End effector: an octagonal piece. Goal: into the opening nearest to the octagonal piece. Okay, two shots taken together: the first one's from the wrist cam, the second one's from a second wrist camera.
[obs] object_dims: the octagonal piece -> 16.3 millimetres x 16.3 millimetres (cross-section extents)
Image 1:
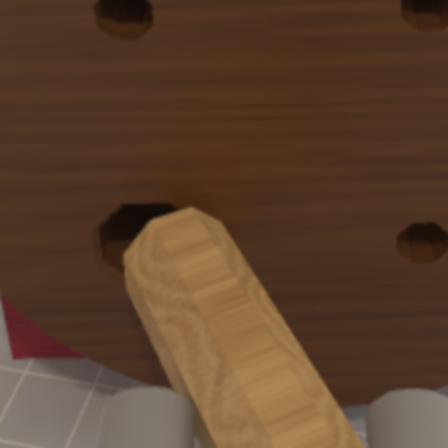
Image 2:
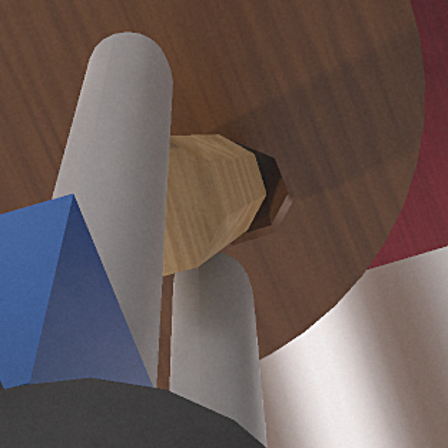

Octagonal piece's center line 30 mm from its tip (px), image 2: (181, 198)
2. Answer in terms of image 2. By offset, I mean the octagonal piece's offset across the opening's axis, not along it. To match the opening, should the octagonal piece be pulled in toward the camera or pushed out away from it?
Pushed out
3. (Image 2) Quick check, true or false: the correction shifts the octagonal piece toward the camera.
False
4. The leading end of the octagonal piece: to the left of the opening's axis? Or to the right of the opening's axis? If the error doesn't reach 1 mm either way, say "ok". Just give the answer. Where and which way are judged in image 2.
Left
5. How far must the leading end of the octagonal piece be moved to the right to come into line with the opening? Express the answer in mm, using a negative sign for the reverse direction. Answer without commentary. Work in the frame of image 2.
3.6
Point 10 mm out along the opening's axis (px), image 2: (237, 222)
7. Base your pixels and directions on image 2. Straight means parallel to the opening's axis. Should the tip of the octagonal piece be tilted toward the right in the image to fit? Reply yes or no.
no
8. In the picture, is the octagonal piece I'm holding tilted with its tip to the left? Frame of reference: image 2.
No
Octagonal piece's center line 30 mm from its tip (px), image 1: (255, 401)
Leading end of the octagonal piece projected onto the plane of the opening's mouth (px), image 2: (213, 176)
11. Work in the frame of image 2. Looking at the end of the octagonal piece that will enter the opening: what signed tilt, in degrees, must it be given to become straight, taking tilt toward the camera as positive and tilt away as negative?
25°
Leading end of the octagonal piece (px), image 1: (174, 254)
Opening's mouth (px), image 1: (151, 248)
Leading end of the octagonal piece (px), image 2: (214, 186)
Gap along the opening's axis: 3.9 mm
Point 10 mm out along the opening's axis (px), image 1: (143, 296)
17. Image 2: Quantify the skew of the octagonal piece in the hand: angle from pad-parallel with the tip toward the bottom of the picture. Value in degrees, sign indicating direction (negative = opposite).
27
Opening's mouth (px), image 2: (235, 193)
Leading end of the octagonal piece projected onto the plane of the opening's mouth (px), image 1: (176, 236)
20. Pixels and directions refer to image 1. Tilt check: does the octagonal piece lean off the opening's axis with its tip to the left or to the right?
Left
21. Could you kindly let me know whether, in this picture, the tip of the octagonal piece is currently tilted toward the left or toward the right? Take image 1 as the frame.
The tip is tilted toward the left.
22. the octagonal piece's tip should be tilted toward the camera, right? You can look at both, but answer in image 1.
yes
